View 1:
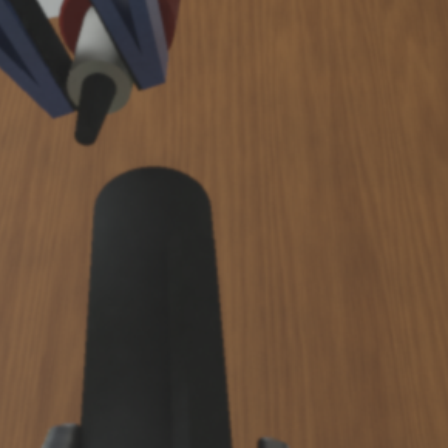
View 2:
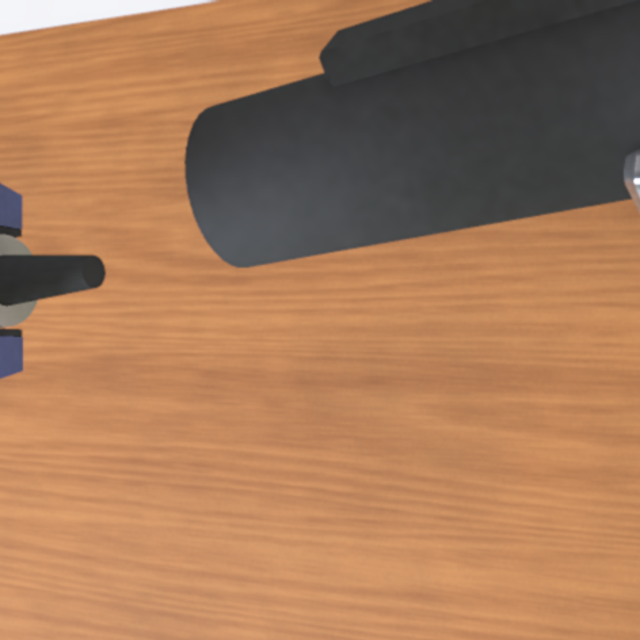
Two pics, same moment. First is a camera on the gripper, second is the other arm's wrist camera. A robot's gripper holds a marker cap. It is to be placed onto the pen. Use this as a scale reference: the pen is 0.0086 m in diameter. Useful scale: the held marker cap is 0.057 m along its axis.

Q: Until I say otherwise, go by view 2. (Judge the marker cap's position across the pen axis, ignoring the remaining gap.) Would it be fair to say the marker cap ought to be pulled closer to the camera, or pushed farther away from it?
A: pulled
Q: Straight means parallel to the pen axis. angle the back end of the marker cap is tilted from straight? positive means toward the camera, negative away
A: -6°
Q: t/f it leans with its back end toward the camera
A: false
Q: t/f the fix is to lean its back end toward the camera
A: true
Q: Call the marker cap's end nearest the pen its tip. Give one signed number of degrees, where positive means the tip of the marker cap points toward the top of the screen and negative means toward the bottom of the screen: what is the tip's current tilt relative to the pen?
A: -4
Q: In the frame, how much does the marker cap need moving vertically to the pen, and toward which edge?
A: 5.0 mm, toward the bottom edge
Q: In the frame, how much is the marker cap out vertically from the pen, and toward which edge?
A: 5.0 mm, toward the top edge
